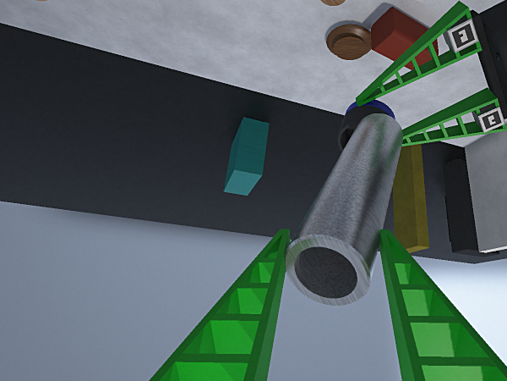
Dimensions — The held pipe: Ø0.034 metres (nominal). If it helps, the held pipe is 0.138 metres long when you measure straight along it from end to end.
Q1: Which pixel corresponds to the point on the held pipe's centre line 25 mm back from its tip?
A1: x=373, y=150
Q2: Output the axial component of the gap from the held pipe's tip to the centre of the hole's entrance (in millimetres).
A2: 5.0
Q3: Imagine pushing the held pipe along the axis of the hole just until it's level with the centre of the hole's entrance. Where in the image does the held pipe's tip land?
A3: x=379, y=131
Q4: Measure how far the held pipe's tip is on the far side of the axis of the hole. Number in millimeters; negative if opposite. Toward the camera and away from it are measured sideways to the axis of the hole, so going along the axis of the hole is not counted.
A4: -14.6
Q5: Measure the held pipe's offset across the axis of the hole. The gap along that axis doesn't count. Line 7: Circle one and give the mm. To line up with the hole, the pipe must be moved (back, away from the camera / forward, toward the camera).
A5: Back, away from the camera, 14.6 mm
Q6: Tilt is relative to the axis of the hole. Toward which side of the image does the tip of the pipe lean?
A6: Right
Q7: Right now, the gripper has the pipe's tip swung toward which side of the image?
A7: Right
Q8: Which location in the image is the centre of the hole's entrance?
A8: x=363, y=143
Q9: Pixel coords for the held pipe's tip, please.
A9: x=378, y=136
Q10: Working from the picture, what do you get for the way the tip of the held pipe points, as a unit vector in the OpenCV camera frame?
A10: [0.27, -0.41, 0.87]
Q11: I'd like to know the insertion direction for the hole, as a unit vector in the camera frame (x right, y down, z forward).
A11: [0.24, -0.65, 0.72]
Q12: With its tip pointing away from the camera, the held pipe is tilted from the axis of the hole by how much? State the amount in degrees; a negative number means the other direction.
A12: 16.3
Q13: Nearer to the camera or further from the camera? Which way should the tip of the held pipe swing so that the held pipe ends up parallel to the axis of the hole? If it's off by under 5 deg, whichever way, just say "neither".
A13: Nearer
